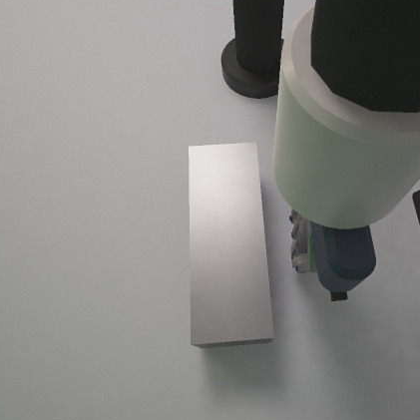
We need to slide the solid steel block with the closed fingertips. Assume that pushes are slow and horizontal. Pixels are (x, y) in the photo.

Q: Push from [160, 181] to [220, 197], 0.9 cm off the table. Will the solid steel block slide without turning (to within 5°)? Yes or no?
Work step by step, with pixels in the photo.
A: In the photo, it goes mostly right.
The center of mass is at [229, 243]. Projected to the push's height, it's at [230, 249].
The push's line passes above the center of mass.
Pushing right, above the center of mass, turns it clockwise.
Answer: No
